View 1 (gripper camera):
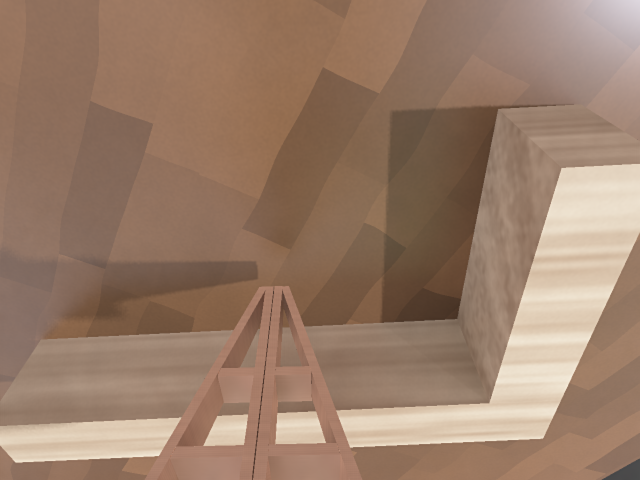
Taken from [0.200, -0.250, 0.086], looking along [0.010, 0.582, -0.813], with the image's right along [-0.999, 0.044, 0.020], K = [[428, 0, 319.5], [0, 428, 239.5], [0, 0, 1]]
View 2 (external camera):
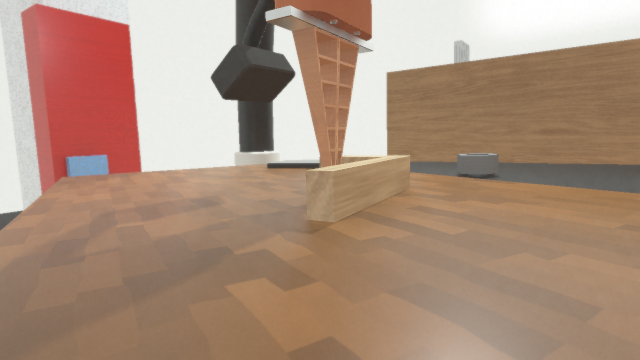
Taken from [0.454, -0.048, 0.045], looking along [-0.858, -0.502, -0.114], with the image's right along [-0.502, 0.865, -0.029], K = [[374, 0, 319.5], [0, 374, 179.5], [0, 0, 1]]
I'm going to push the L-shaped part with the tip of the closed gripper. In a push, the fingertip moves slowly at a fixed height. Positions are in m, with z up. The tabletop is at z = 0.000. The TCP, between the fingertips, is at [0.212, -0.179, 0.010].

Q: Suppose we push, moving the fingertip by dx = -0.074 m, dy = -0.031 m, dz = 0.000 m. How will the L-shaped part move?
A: It slides, and turns clockwise by about 15° (seen from above).

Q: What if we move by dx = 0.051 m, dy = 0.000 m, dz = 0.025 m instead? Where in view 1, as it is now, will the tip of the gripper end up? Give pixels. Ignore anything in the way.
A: [3, 394]

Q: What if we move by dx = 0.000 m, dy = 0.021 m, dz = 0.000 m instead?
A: [283, 352]

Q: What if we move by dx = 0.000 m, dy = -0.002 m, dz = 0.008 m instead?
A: [271, 314]

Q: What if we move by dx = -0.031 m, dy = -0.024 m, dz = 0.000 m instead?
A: [411, 203]
